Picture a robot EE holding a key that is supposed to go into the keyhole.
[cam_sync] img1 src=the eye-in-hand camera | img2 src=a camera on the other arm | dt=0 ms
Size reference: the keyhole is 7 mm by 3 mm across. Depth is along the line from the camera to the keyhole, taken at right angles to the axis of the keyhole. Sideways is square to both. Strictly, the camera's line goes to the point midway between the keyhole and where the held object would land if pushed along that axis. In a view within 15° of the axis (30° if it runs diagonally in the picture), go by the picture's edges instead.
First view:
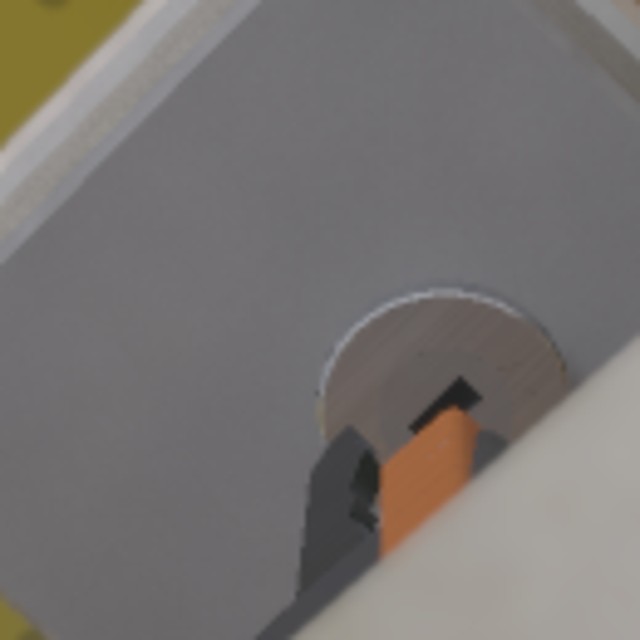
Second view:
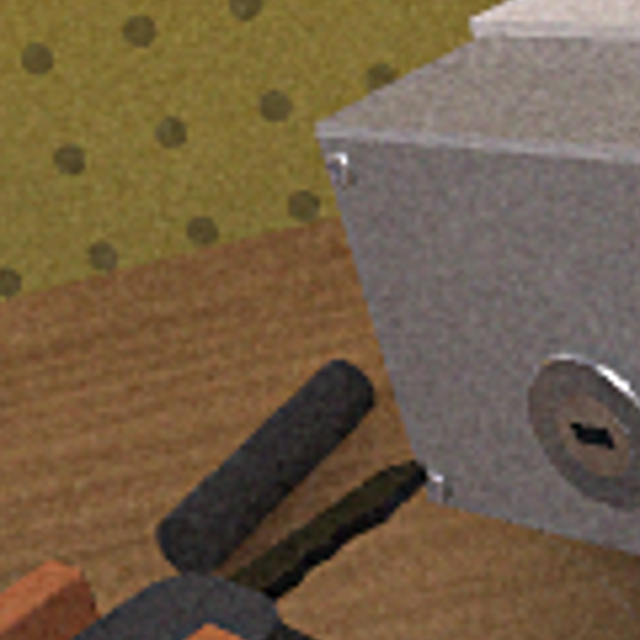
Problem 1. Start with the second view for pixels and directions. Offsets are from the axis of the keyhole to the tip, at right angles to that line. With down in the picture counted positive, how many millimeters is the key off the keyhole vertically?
-9.3 mm
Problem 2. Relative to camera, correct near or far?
Far
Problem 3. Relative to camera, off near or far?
Near
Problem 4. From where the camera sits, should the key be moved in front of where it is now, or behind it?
behind
